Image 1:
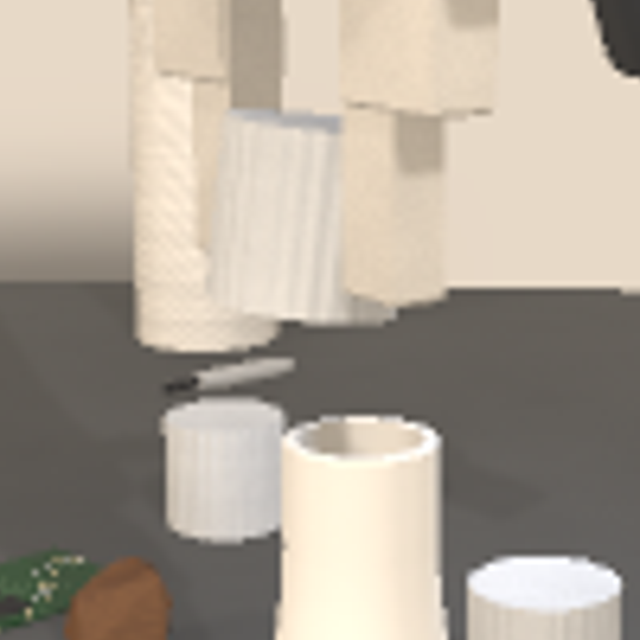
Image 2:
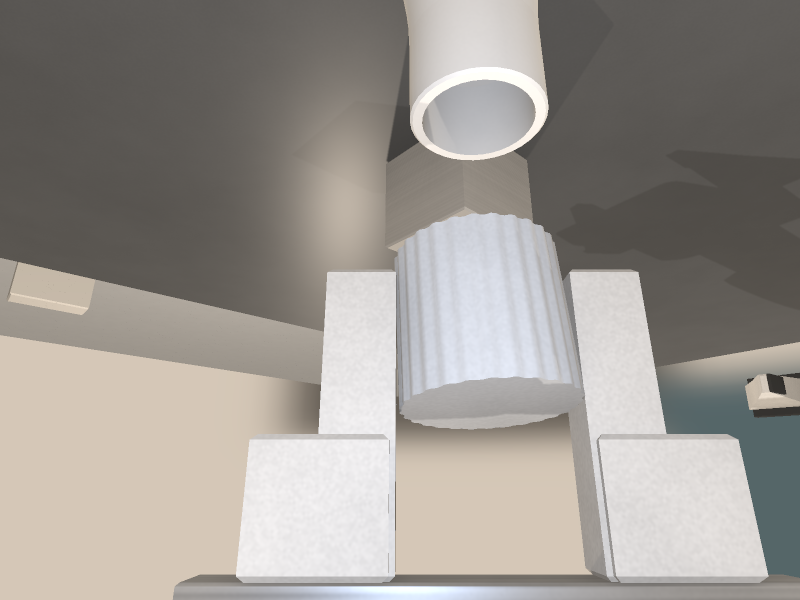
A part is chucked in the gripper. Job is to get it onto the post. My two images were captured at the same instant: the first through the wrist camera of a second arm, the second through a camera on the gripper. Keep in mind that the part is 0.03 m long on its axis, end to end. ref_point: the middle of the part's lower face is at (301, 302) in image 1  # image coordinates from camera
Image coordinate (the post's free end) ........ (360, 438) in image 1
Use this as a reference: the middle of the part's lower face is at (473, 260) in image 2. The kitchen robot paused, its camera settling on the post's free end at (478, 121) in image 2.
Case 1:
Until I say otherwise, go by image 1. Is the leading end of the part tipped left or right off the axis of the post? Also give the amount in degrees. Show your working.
Leading end at (301, 302)
20 mm back along its center line: (314, 183)
If it were straight, that would be at (299, 183)
The difference has a component of 14.4 px right
At about 6.14 px/mm, that's 14.4 / 6.14 = 2.3 mm
Its tail end leans asin(2.3 / 20) = 7° that way, so its leading end points left
Answer: Left, 7 deg
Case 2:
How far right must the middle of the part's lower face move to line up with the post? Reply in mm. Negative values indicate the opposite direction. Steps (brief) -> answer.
Leading end at (301, 302), post at (360, 438)
Gap along the axis ≈ 25.1 mm
Pushed straight on, it lands at (302, 448)
Its miss has a component of 57.8 px left
Scale that way ≈ 5.9 px/mm
Offset = 57.8 / 5.9 = 9.8 mm
Answer: 9.8
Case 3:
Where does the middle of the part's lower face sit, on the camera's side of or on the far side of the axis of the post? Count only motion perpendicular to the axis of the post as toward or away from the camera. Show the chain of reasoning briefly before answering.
Image 1: leading end at (301, 302), post at (360, 438)
Image 2: leading end at (473, 260), post at (478, 121)
Let g be the gap along the axis, d the offset away from image 1's camera, and s the offset to the right in image 1
s ≈ -9.8 mm
In image 1 it looks 22.3 mm out along the axis: 0.96 g + 0.29 d = 22.3
In image 2 it looks -2.7 mm across the axis (right is positive): -0.71 d + 0.71 s = -2.7
Solving: g = 25.0 mm, d = -6.0 mm
Answer: Camera's side
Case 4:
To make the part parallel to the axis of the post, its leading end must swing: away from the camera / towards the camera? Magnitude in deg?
Away, 2 deg
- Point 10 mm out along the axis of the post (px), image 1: (360, 381)
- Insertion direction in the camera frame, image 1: [0.00, 0.97, 0.23]
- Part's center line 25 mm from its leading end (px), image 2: (487, 379)
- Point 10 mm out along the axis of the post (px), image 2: (480, 163)
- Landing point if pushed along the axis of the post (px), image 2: (468, 156)
